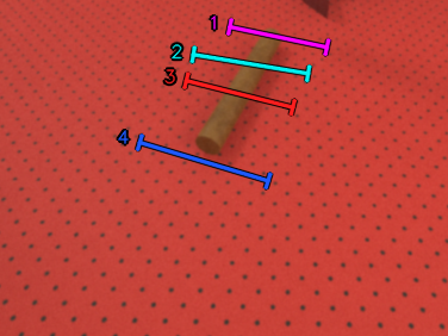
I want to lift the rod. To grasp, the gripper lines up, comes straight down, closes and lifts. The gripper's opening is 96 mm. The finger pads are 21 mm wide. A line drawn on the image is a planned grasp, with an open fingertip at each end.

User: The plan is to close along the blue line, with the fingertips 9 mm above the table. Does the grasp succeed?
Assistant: No.
